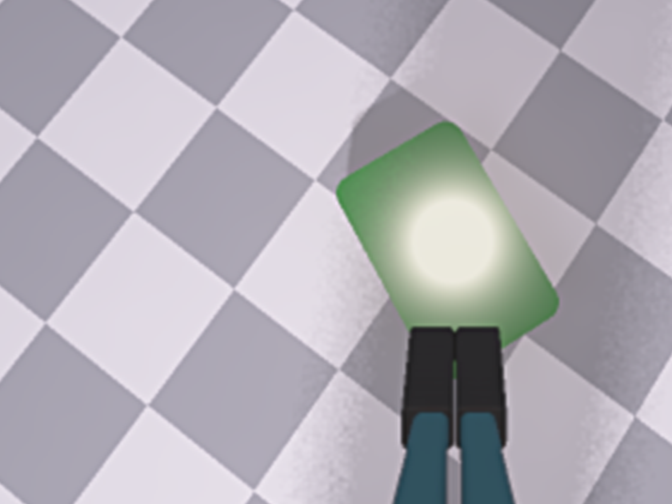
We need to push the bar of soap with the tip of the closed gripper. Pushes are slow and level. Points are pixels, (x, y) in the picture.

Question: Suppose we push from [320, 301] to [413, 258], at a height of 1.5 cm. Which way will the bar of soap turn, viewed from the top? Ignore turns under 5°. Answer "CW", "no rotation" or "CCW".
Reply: no rotation
